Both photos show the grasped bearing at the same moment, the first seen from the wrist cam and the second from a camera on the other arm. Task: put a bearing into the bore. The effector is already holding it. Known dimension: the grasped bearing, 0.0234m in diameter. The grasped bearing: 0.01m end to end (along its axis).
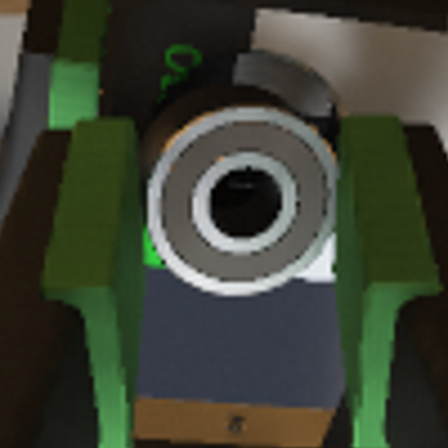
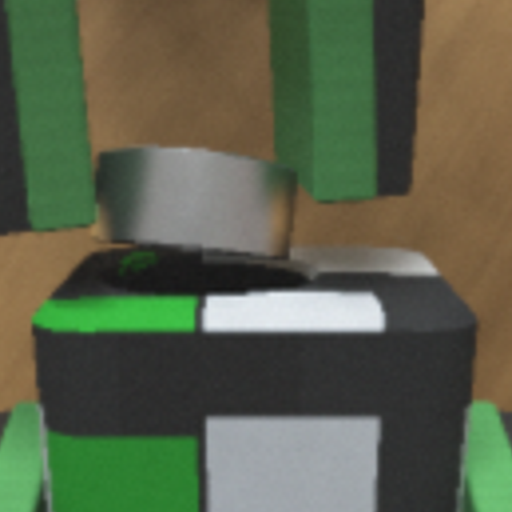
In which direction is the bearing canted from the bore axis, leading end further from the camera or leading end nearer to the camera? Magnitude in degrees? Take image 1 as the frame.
10° further
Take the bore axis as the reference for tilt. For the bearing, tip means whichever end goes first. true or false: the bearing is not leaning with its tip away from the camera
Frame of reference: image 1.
false
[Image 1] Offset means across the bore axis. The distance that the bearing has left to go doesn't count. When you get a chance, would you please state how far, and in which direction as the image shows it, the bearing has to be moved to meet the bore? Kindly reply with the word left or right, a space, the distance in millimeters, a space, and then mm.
right 3 mm
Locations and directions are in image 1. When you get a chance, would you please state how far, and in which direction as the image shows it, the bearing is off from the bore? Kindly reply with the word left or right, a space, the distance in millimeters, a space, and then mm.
left 3 mm
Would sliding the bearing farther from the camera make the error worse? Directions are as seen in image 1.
Yes
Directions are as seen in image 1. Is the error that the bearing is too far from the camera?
Yes
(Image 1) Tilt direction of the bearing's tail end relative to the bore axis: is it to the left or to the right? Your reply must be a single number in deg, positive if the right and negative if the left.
9
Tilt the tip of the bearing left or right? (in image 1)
Right
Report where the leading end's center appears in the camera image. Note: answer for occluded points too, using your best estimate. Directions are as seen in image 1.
(227, 175)
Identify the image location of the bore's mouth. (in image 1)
(246, 146)
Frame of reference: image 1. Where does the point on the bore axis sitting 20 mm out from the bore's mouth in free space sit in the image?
(261, 233)
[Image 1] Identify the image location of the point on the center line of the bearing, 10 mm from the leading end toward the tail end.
(245, 203)
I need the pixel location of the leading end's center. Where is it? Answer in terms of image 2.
(189, 248)
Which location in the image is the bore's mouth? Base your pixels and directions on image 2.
(210, 272)
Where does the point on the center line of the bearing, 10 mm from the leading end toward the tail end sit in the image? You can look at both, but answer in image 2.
(198, 163)
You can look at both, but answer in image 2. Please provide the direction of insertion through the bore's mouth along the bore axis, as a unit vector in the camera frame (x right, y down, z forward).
[0.00, 0.91, 0.41]
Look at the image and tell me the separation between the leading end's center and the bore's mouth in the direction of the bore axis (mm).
3
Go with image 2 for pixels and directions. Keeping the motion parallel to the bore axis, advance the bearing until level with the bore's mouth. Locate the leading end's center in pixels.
(189, 276)
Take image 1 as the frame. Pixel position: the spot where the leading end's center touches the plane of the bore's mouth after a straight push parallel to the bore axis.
(225, 162)
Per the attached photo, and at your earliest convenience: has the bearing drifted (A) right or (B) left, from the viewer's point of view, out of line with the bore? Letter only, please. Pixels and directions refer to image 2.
B
